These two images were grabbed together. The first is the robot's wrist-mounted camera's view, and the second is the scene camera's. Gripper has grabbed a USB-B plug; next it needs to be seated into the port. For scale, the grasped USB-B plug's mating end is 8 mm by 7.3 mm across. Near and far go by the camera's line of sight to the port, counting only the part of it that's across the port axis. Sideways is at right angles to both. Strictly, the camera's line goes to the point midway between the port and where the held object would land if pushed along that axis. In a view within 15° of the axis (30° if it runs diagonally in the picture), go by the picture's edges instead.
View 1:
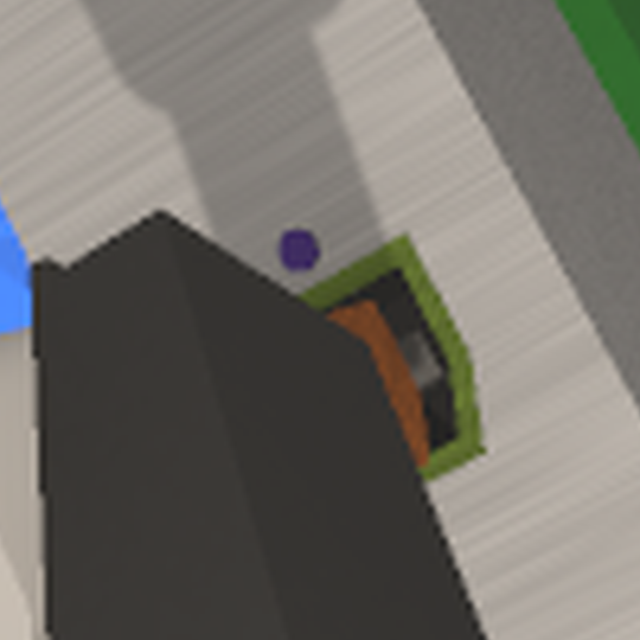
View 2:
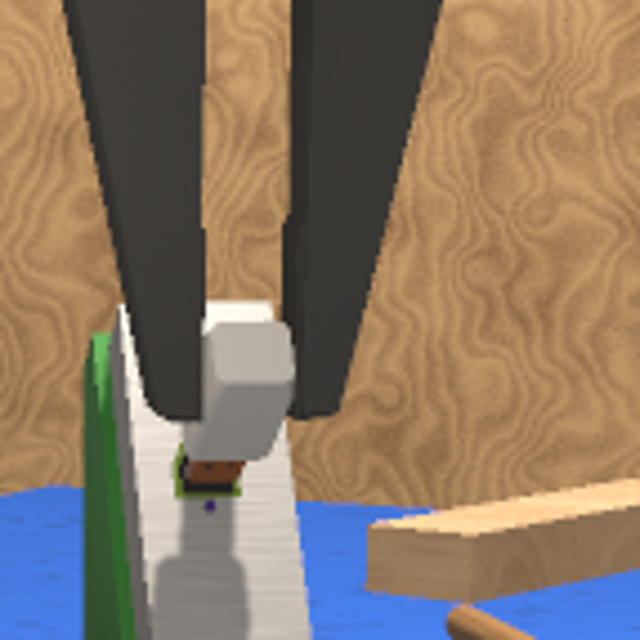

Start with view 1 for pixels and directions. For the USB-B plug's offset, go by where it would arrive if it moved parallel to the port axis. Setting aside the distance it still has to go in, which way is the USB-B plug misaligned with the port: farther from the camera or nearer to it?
Farther
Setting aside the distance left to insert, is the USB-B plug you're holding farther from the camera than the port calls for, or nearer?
Farther
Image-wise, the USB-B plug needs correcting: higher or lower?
Higher
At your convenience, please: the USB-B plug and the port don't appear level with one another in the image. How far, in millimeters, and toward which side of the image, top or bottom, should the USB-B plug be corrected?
Toward the top, 0.8 mm
